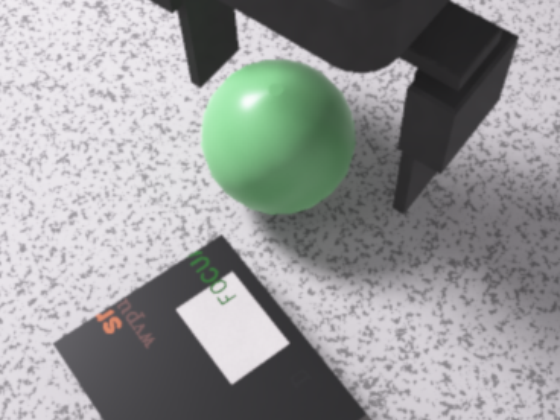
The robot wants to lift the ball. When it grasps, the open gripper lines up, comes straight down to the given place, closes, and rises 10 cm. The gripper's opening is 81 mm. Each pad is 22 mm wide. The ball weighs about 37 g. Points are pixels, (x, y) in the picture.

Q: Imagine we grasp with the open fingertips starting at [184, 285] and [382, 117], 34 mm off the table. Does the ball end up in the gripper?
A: No
